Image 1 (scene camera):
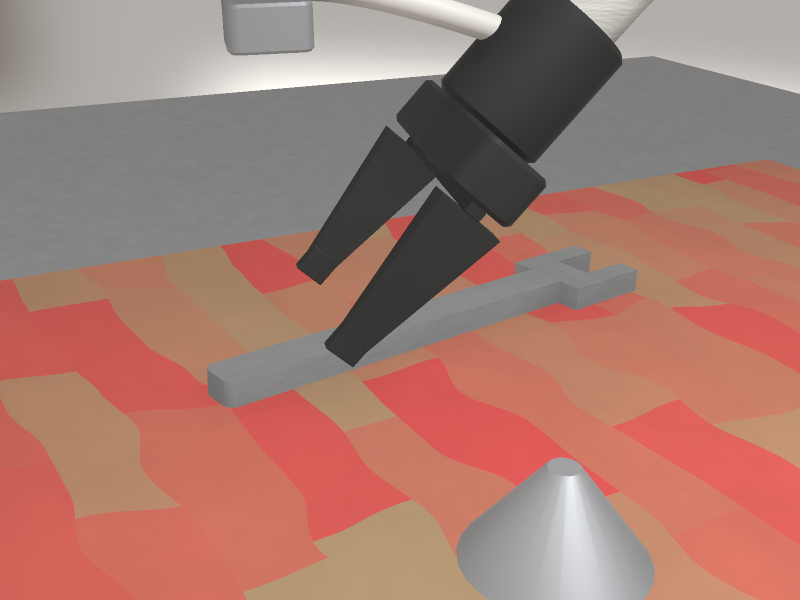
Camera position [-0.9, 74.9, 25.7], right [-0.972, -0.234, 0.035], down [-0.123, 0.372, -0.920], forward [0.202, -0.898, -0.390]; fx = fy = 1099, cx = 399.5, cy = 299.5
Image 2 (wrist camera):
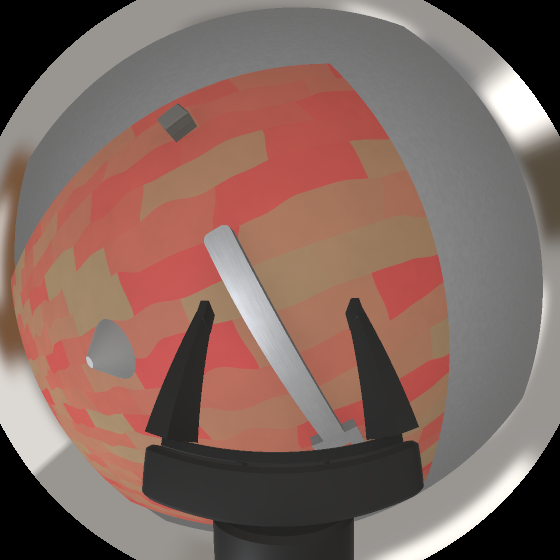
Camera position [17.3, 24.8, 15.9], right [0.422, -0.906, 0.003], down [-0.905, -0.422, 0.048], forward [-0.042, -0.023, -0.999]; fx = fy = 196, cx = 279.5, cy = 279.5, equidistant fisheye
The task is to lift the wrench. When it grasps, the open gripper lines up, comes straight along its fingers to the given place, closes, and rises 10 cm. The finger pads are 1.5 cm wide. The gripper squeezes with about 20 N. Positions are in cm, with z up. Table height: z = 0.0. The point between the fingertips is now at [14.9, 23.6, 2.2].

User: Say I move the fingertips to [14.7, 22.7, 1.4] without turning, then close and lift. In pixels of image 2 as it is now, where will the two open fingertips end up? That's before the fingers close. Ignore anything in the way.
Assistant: [225, 312] and [352, 310]

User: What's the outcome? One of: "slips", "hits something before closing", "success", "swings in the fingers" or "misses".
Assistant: slips
